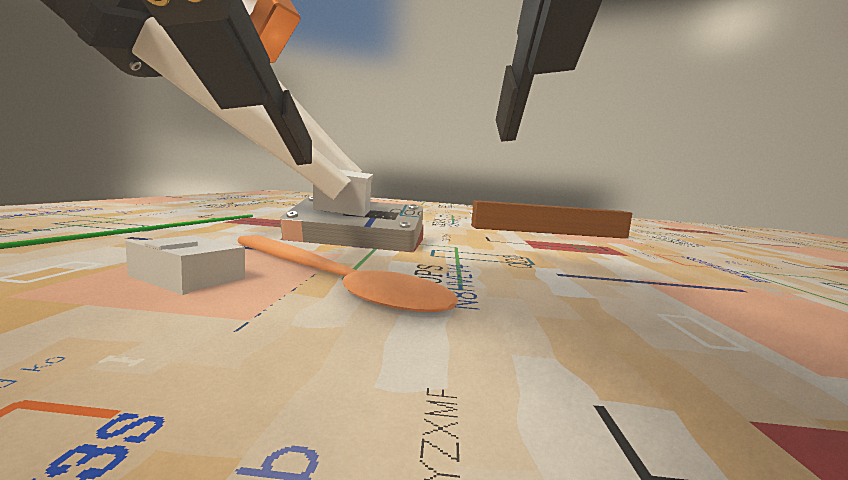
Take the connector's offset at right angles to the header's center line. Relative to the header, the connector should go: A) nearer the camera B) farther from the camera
A
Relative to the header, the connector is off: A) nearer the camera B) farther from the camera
B
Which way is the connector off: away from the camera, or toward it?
away
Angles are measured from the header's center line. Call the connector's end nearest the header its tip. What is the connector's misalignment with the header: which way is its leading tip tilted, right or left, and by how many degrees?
Left, 4 degrees
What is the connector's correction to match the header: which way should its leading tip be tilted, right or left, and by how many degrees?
Right, 4 degrees
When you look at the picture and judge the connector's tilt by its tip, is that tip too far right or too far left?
The tip is too far left.
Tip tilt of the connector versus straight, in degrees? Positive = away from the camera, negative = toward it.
-2°
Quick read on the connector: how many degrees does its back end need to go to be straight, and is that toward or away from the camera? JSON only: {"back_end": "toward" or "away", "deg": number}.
{"back_end": "toward", "deg": 2}
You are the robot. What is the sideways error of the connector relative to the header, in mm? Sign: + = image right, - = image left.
-15.7 mm
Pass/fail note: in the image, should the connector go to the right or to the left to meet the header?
To the right
